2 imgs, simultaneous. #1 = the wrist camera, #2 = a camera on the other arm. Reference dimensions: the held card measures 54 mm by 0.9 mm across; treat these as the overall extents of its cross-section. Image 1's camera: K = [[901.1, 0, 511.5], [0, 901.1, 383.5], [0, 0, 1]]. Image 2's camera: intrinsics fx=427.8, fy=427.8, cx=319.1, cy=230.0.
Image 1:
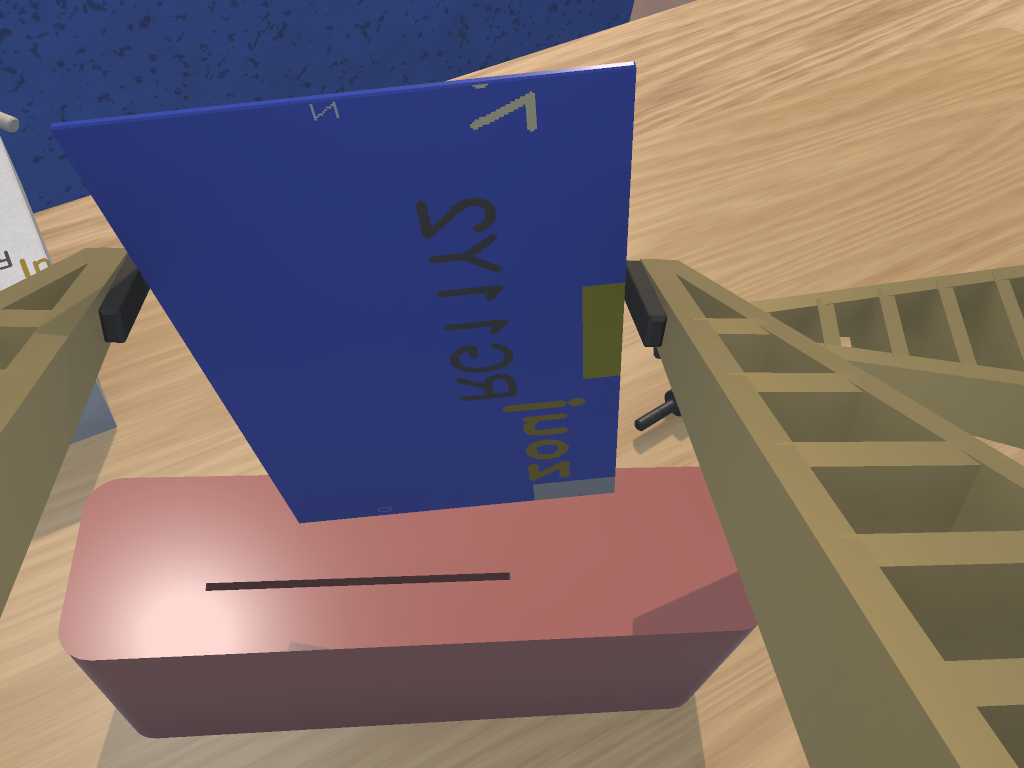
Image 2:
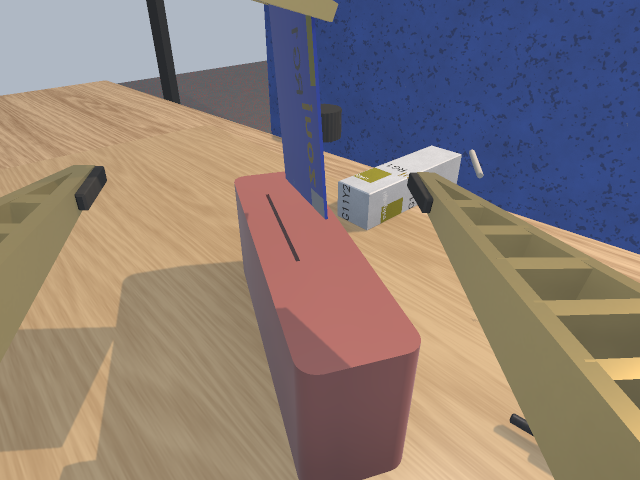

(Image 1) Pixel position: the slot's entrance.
(361, 581)
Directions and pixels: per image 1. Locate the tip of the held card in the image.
(456, 506)
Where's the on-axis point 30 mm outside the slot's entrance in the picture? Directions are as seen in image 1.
(355, 504)
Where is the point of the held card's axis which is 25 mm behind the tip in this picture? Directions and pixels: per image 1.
(435, 432)
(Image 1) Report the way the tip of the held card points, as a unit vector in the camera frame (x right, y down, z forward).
[0.07, 0.55, 0.83]
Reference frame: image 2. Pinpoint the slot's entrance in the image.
(280, 223)
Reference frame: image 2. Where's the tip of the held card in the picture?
(303, 195)
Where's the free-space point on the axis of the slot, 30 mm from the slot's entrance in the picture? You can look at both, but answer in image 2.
(276, 149)
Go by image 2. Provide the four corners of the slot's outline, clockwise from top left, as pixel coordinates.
(265, 195), (269, 194), (299, 259), (295, 260)
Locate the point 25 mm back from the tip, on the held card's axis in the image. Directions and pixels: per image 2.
(296, 120)
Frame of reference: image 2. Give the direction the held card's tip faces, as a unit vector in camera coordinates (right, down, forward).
[0.07, 0.93, 0.35]
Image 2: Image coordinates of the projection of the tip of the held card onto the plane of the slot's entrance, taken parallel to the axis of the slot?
(304, 242)
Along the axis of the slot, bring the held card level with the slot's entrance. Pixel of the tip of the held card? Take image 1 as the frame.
(450, 552)
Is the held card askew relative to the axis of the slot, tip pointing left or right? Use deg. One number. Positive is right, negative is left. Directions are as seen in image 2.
3
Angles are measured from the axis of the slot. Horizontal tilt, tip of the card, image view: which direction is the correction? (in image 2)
Left
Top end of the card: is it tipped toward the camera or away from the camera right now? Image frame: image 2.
away
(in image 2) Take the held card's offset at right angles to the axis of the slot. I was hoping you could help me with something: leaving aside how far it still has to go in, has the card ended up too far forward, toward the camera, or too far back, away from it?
forward
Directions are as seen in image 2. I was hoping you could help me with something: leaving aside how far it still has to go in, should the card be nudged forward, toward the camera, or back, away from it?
back
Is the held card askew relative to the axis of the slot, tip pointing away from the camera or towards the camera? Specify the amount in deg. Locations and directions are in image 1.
1° away
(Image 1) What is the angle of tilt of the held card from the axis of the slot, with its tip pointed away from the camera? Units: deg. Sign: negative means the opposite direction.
1
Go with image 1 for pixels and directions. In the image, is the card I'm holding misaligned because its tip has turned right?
Yes
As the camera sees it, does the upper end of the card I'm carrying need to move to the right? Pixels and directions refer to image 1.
Yes
